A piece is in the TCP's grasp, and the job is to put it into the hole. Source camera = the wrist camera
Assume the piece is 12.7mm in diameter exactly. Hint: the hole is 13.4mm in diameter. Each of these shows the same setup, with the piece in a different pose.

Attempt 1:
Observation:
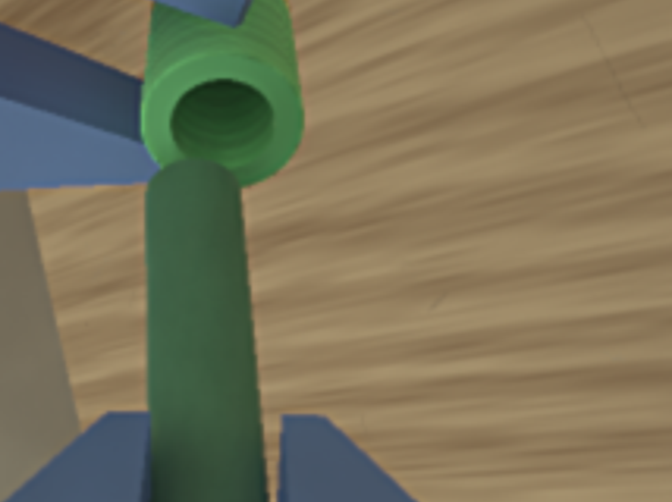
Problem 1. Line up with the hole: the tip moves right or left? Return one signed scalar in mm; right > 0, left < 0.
4
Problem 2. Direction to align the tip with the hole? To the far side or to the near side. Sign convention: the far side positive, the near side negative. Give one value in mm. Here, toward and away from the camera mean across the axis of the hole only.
-10

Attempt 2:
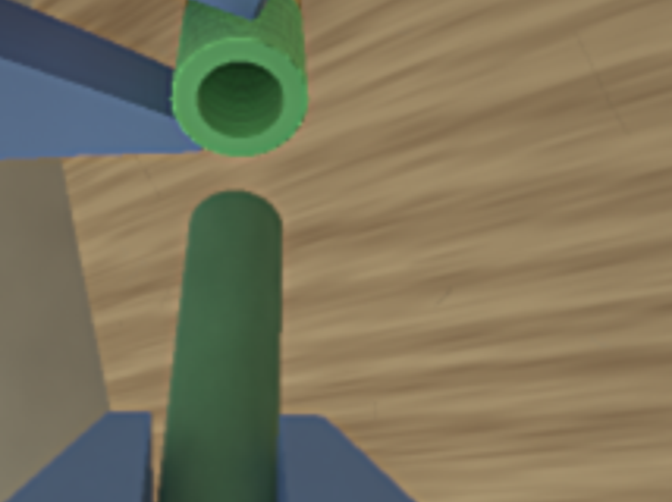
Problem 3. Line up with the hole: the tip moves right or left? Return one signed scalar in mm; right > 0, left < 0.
0
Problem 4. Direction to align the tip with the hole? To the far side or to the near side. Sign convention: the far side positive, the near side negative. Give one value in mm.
-4

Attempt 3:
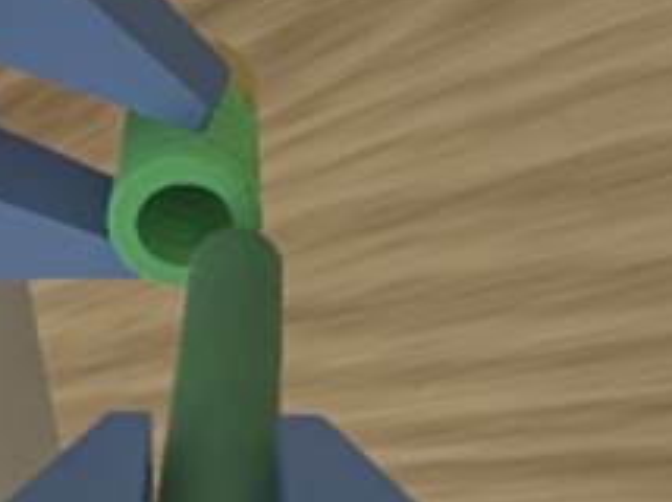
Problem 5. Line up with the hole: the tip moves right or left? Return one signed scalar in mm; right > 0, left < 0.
-7
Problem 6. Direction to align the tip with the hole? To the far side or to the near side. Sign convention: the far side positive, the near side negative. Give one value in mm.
-6

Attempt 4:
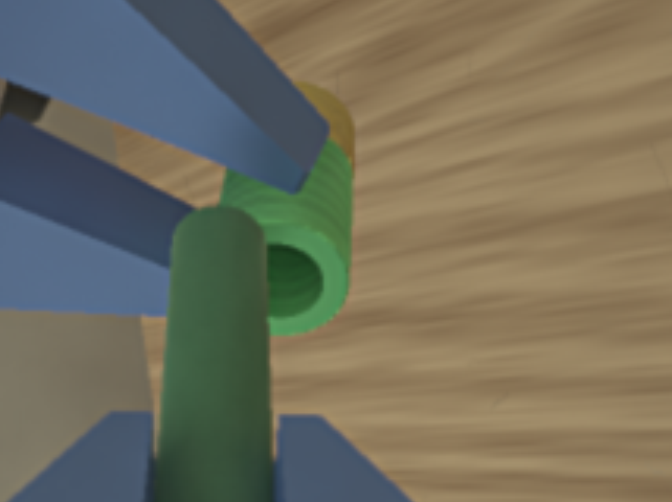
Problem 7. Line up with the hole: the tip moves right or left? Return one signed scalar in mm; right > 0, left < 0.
9
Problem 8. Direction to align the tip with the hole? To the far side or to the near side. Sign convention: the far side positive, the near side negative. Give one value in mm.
8

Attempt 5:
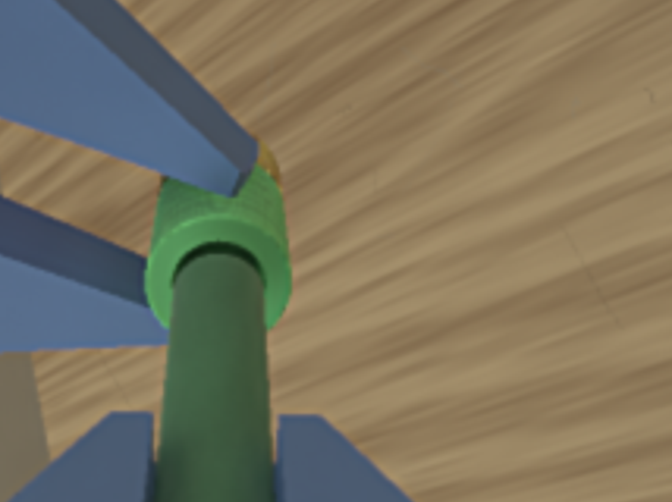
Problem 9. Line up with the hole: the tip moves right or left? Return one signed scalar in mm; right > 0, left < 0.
0
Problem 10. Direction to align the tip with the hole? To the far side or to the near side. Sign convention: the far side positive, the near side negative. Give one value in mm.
0

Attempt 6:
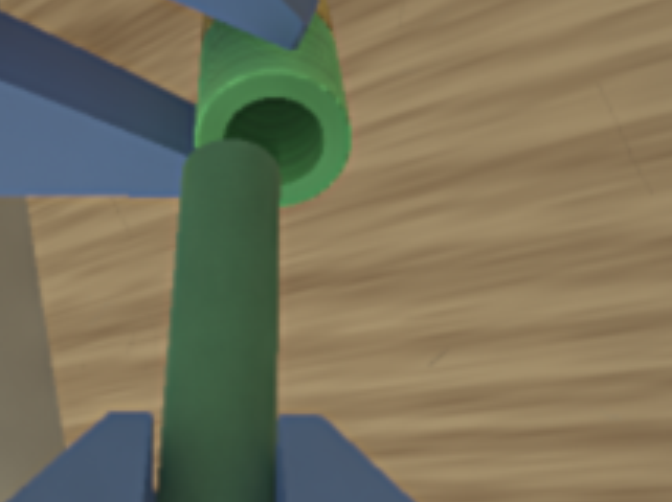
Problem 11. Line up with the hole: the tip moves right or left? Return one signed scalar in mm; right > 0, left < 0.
6
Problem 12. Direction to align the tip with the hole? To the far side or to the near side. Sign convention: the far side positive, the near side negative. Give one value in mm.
-2

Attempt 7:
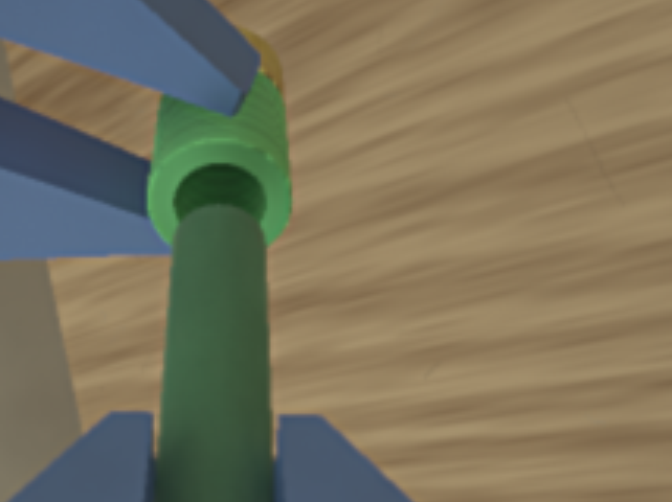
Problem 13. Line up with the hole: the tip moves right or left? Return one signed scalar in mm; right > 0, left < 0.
0
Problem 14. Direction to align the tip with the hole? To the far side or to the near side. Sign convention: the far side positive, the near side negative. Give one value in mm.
0

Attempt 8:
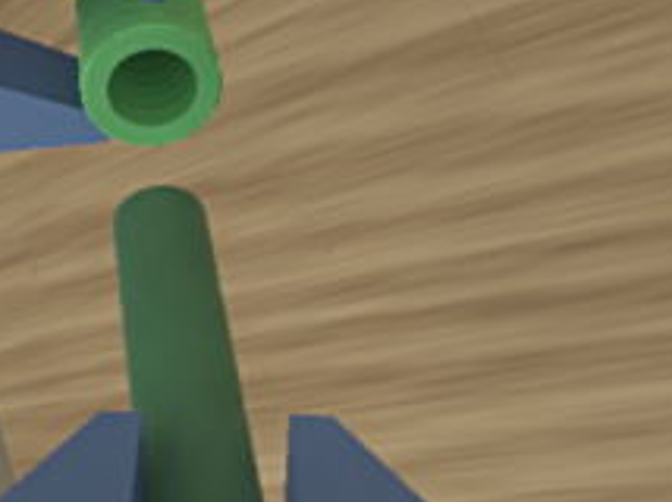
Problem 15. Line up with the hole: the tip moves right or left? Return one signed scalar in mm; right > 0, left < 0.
2
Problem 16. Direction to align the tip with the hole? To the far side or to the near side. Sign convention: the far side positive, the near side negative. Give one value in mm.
-7
